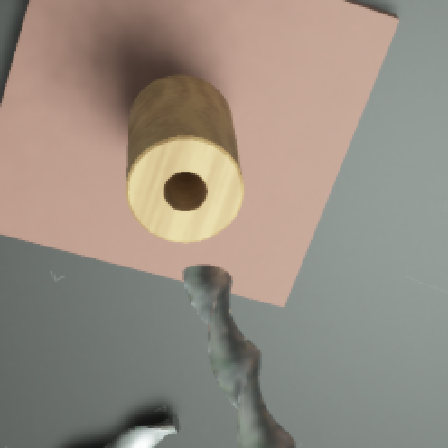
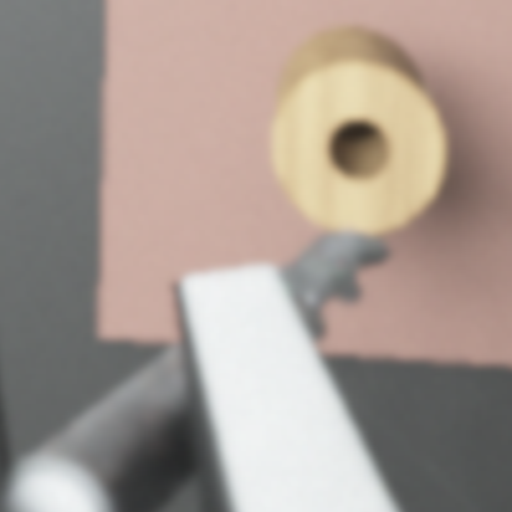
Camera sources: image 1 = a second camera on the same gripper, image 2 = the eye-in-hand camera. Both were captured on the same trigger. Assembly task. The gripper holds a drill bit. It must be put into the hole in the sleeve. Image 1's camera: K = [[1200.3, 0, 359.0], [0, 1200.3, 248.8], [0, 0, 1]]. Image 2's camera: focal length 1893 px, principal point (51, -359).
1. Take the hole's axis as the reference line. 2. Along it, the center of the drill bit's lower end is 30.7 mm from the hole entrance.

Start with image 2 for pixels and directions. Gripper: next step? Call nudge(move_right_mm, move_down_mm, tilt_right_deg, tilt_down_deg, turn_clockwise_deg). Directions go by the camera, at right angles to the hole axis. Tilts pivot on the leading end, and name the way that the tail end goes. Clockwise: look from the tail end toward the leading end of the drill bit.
nudge(1.0, -2.8, 11, 5, 0)
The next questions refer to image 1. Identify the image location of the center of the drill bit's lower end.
(205, 273)
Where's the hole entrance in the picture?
(185, 191)
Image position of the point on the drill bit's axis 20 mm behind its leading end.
(241, 373)
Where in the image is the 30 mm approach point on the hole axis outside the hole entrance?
(191, 287)
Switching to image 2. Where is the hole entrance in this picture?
(358, 149)
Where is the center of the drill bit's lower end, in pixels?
(356, 252)
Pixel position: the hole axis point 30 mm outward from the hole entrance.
(367, 218)
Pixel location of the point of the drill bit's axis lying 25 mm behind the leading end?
(298, 304)
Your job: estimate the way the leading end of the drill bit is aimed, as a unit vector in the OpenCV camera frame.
[0.33, 0.14, 0.93]
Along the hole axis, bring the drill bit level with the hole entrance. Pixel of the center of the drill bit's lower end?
(348, 176)
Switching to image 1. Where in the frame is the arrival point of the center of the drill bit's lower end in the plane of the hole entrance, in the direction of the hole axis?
(197, 177)
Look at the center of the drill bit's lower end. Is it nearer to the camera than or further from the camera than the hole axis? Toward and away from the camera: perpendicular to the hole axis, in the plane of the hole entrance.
Nearer
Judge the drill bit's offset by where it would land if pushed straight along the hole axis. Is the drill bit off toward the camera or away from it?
toward
